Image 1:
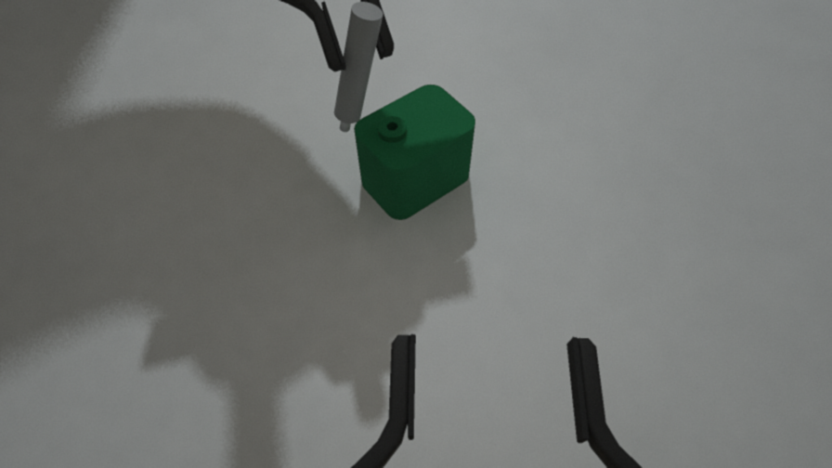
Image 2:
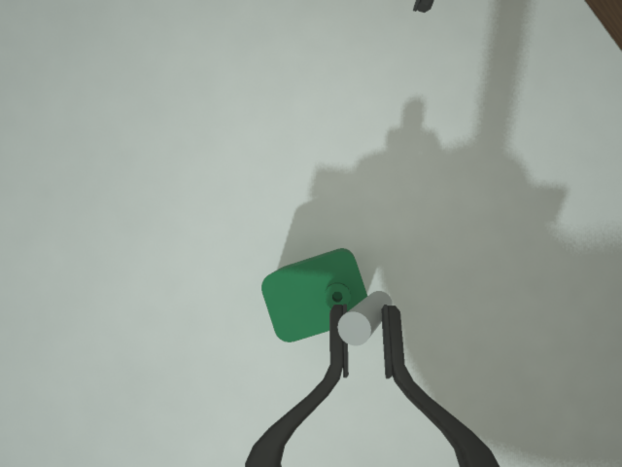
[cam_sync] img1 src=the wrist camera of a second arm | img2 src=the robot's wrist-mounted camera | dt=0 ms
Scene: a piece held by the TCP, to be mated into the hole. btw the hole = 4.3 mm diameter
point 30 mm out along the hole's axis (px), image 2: (335, 312)
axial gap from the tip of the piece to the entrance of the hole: 4.4 mm
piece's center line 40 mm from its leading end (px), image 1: (363, 33)
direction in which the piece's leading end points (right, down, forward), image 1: [-0.24, 0.60, 0.76]
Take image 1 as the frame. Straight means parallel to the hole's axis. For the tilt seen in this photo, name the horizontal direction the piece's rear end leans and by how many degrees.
Right, 15°
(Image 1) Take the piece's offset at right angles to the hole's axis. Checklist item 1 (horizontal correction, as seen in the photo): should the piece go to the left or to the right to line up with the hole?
Right
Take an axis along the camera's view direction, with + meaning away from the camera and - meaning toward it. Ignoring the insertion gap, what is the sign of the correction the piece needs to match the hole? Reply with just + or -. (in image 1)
+
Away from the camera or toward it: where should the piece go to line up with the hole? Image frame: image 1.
Away from it
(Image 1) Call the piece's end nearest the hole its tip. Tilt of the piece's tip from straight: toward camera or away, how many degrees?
Toward, 3°
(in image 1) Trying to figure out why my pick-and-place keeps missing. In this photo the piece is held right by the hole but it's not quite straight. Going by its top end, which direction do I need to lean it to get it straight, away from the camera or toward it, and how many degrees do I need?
Toward the camera, 3°
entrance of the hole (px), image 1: (392, 126)
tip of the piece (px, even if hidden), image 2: (382, 300)
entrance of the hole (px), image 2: (337, 296)
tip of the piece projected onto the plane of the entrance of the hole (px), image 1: (345, 137)
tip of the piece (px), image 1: (344, 128)
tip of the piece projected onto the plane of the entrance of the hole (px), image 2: (381, 298)
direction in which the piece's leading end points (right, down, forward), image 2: [0.34, -0.01, 0.94]
